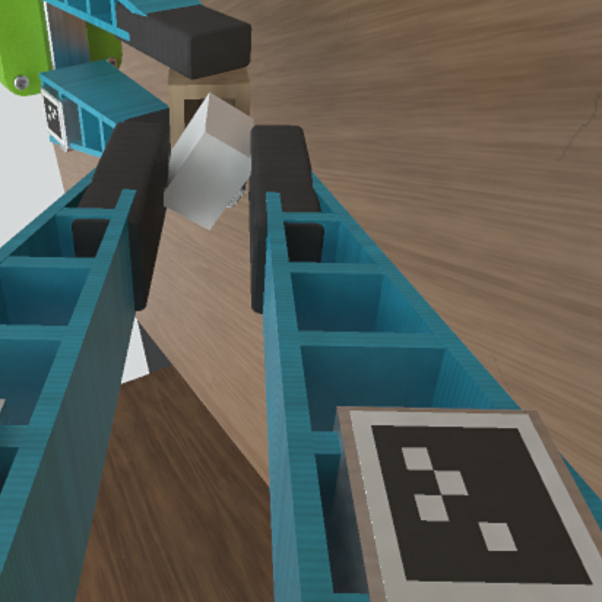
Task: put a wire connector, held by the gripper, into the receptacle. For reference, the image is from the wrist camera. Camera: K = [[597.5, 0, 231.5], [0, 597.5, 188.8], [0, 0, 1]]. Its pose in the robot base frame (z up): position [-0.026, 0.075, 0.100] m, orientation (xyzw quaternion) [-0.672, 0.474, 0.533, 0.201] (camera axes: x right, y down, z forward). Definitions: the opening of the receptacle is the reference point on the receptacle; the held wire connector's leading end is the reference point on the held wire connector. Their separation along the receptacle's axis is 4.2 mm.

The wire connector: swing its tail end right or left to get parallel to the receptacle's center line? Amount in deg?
5.3 degrees right
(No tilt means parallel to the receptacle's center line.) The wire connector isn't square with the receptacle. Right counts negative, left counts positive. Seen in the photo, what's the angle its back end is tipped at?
5.3°
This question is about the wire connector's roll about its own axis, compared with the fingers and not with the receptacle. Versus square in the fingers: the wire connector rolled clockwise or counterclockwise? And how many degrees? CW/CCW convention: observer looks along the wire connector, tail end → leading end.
31.7 degrees clockwise
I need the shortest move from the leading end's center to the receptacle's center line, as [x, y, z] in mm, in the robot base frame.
[-1.6, 0.1, 0.3]
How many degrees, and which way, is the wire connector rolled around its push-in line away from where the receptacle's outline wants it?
31.7° clockwise.
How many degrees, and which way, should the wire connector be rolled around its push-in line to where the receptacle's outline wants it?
31.7° counterclockwise.
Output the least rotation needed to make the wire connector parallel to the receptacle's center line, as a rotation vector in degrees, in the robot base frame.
[6, -1, -2]
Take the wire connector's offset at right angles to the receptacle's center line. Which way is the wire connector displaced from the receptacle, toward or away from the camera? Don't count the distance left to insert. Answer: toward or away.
toward
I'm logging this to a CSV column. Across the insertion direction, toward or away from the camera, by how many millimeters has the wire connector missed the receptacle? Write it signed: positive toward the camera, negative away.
1.6
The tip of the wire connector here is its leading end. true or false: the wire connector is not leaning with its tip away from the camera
false
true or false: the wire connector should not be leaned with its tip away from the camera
true
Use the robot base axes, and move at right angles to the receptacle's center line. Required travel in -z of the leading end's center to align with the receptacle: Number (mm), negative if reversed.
-0.3
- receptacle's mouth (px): [209, 132]
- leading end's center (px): [212, 133]
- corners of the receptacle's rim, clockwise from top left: [183, 99], [235, 98], [234, 162], [185, 163]
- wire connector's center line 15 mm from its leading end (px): [209, 165]
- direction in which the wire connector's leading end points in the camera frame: [0.01, -0.49, 0.87]
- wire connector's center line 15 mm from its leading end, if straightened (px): [216, 168]
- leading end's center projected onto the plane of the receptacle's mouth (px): [211, 125]
